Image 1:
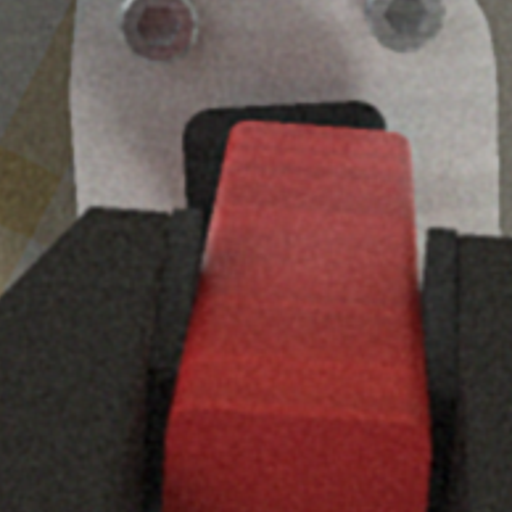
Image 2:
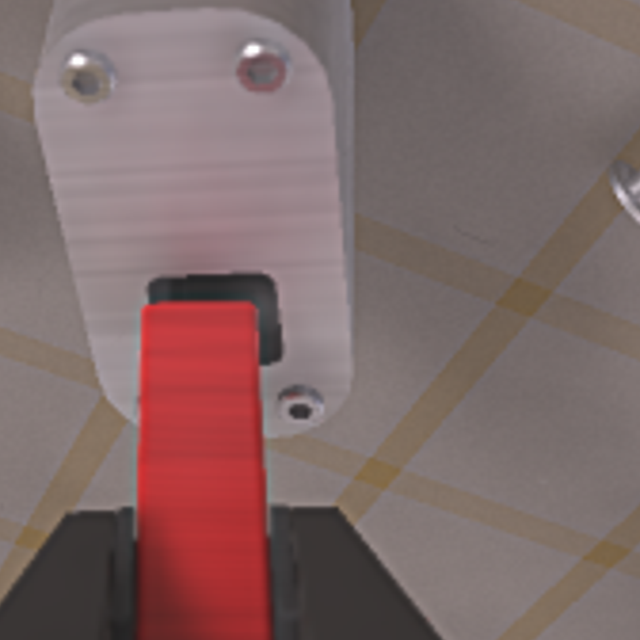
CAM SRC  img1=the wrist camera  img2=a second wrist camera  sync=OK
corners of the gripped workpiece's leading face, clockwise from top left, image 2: [140, 304], [257, 302], [255, 384], [144, 386]
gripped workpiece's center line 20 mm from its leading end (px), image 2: [202, 505]
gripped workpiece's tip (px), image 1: [315, 215]
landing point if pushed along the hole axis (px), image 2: [201, 322]
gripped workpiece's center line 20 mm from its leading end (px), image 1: [308, 312]
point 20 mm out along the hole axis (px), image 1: [309, 295]
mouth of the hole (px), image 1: [288, 204]
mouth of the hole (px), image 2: [216, 321]
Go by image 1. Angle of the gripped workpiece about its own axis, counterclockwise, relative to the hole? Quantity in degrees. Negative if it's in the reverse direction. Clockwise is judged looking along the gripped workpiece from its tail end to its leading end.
-6
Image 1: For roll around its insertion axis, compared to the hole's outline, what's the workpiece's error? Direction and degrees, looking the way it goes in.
Clockwise 6°
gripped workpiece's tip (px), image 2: [199, 345]
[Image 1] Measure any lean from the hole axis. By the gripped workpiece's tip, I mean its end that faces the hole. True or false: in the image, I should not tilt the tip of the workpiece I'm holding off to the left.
False
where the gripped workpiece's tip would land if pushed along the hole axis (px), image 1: [311, 202]
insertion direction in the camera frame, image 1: [-0.09, -0.33, 0.94]
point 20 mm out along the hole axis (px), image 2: [201, 479]
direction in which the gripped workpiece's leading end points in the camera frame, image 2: [-0.02, -0.72, 0.69]
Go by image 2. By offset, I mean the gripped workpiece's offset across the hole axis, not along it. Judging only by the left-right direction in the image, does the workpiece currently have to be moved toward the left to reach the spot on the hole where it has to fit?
No
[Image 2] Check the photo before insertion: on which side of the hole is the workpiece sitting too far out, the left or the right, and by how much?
The left, 1.4 mm
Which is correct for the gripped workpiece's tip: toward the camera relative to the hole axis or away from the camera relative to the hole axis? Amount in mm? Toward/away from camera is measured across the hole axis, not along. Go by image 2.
0.3 mm away
